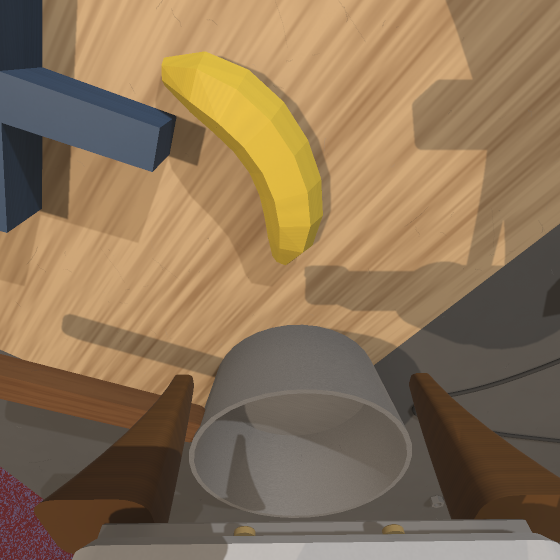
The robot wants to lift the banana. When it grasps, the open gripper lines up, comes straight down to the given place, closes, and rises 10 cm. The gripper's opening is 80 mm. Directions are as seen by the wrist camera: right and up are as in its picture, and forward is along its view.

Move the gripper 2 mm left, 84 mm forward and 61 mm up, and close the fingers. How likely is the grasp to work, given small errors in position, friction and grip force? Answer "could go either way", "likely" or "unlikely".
could go either way
